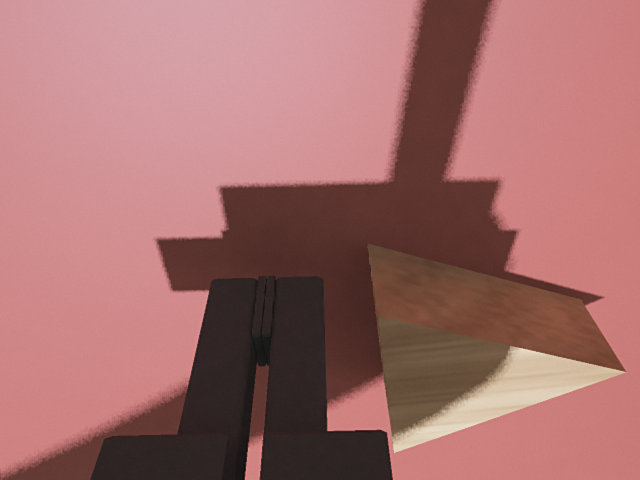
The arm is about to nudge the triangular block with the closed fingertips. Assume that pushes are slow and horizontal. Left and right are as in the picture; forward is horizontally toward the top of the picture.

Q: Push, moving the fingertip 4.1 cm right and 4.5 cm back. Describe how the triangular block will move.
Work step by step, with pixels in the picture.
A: The push goes from [269, 291] to [397, 383].
In the picture, it goes mostly right.
The center of mass is at [453, 348].
The push's line passes below the center of mass.
Pushing right, below the center of mass, turns it counterclockwise.
Answer: It slides, and turns counterclockwise by about 15° (seen from above).
